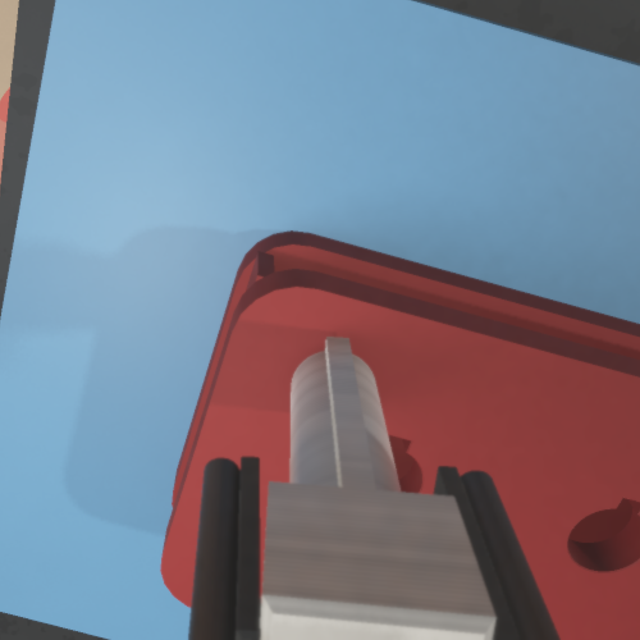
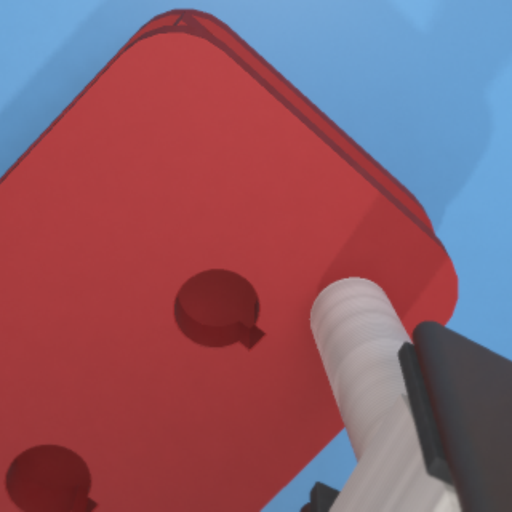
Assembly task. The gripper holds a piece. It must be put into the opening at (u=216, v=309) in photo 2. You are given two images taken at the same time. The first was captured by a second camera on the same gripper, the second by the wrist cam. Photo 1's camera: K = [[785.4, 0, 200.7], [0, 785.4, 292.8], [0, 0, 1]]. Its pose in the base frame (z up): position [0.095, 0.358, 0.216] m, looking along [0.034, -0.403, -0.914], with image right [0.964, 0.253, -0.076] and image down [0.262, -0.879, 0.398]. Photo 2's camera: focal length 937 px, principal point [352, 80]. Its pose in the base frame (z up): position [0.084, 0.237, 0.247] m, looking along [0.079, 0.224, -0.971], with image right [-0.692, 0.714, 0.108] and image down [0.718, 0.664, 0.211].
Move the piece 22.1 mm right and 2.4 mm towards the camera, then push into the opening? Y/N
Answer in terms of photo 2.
No. That move goes the wrong way. Swing the piece's rear end 6° left, pivoting on its tip. Roll it 14° clockwise, as seen from its rear end. Shift the piece 22.1 mm left and 2.4 mm towards the camera. Then slide it straight in.
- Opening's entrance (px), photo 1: [381, 481]
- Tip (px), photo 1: [333, 388]
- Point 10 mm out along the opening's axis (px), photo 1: [390, 518]
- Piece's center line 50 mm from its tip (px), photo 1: [355, 595]
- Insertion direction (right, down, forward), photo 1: [0.08, -0.40, 0.91]
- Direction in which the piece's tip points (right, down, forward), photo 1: [0.11, -0.31, 0.94]
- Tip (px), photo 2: [350, 315]
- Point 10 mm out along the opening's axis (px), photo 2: [214, 338]
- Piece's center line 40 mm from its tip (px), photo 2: [414, 461]
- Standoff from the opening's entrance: 2.7 mm
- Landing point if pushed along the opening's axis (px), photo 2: [348, 308]
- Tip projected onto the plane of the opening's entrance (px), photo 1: [331, 380]
